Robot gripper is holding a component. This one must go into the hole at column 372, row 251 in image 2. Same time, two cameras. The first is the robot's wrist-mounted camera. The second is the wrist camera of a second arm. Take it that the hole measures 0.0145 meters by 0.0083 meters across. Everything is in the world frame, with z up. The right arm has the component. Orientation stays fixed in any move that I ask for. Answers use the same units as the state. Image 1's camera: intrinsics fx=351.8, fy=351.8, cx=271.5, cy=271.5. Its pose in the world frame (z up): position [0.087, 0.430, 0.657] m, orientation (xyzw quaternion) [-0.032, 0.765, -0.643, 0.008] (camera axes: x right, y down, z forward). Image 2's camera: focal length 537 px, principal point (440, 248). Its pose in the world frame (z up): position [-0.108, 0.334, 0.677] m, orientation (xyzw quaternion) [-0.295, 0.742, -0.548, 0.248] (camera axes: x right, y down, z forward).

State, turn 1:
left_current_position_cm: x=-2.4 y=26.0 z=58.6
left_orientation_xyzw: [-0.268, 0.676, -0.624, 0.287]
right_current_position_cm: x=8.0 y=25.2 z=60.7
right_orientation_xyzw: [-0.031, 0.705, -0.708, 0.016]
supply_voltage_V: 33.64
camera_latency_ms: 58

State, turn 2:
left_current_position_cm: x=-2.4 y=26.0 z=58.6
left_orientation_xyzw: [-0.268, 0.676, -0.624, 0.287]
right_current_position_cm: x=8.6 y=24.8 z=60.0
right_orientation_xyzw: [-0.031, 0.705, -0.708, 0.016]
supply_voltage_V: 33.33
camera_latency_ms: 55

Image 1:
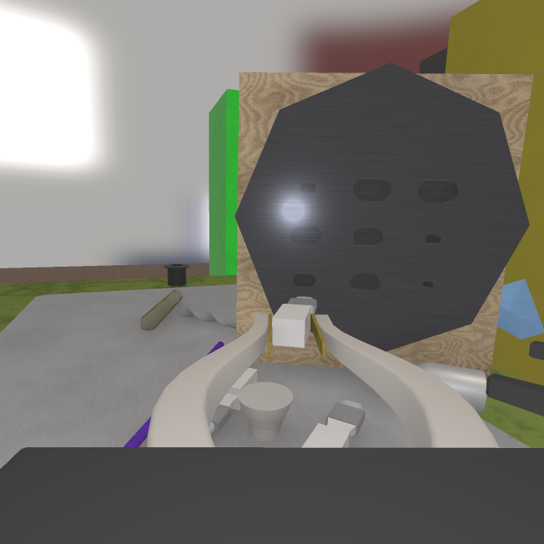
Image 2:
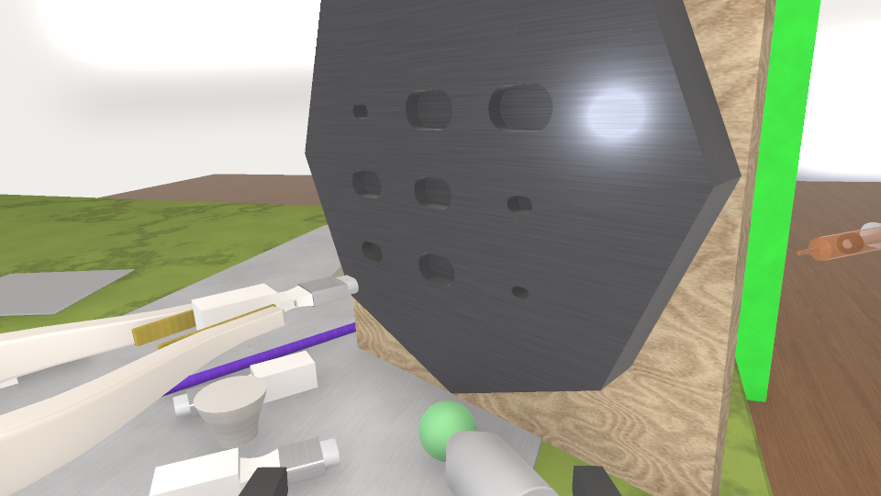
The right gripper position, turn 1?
x=8.0 y=25.2 z=60.7
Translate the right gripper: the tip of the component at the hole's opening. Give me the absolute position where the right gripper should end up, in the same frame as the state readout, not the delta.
x=8.6 y=23.6 z=61.1
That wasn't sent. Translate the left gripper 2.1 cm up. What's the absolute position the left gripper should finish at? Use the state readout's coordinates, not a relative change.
x=-2.4 y=26.0 z=60.7
